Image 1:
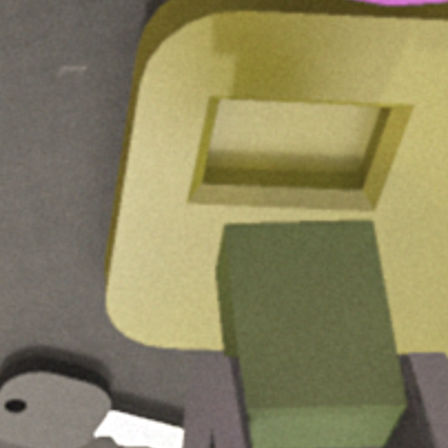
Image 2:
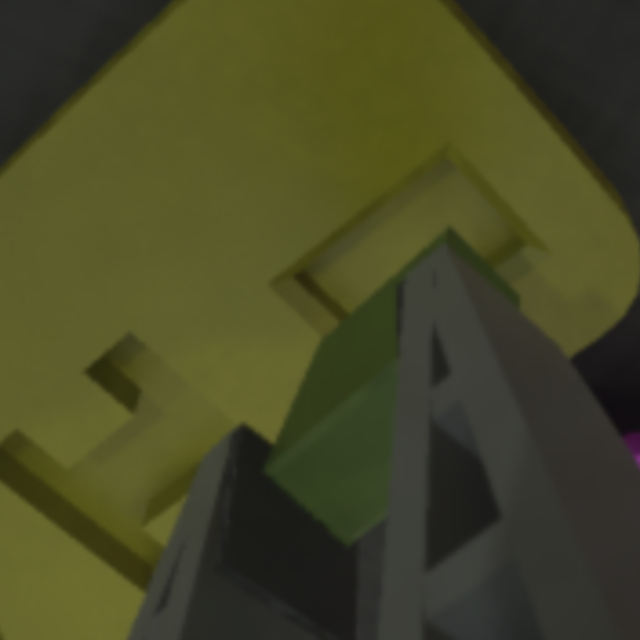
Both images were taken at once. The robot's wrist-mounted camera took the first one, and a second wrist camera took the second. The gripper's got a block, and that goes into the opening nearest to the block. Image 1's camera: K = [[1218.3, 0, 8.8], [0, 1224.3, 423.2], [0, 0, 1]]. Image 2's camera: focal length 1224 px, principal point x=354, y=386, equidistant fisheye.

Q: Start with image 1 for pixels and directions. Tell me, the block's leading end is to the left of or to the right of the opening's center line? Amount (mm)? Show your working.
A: Leading end at x=291, y=241, opening at x=296, y=156
Gap along the axis ≈ 14.8 mm
Pushed straight in, it lands at x=275, y=166
Its miss has a component of 22.3 px to the left
Scale that way ≈ 7.61 px/mm
Offset = 22.3 / 7.61 = 2.9 mm
So: left, 2.9 mm

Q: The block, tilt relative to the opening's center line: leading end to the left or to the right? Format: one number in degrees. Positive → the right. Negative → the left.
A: +3

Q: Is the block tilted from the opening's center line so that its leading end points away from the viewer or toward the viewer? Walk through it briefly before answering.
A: If it were straight, the block would be seen about 44° from end-on
It's seen about 55° from end-on
Its rear end leans 55 - 44 = 11° away from the viewer, so its leading end points toward the viewer
So: toward

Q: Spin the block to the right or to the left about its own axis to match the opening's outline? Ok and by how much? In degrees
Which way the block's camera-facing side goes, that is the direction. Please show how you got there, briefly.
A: Across its leading end, its midline runs from x=224, y=243 to x=357, y=239
Matched to the opening, that would run from x=225, y=239 to x=356, y=242
So it's rolled about 5° to the left
So: right, 5 deg

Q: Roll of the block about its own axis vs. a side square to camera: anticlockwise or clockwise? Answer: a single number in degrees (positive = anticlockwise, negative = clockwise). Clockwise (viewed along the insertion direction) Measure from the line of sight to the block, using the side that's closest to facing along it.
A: -14

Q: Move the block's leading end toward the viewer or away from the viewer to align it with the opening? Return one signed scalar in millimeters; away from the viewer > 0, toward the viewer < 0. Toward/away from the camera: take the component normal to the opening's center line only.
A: -0.8

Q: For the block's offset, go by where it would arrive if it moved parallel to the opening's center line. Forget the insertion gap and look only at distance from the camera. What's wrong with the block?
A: Too far from the camera.
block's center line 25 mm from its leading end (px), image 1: x=315, y=413
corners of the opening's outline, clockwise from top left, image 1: x=221, y=108, x=395, y=116, x=364, y=200, x=202, y=193
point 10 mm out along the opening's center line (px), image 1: x=307, y=205
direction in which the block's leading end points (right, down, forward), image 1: [-0.01, -0.89, 0.46]
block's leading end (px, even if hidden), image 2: x=419, y=315
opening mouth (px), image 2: x=409, y=269
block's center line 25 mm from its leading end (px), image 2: x=384, y=437
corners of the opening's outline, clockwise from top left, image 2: x=291, y=285, x=448, y=164, x=529, y=253, x=374, y=364
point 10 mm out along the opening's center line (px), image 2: x=411, y=315
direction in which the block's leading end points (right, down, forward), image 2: [0.16, -0.45, 0.88]
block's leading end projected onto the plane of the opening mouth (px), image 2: x=415, y=246

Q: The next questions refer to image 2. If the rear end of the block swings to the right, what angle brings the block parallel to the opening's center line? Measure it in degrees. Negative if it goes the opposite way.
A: +8

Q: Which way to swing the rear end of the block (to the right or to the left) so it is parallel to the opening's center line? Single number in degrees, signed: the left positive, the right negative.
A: -8
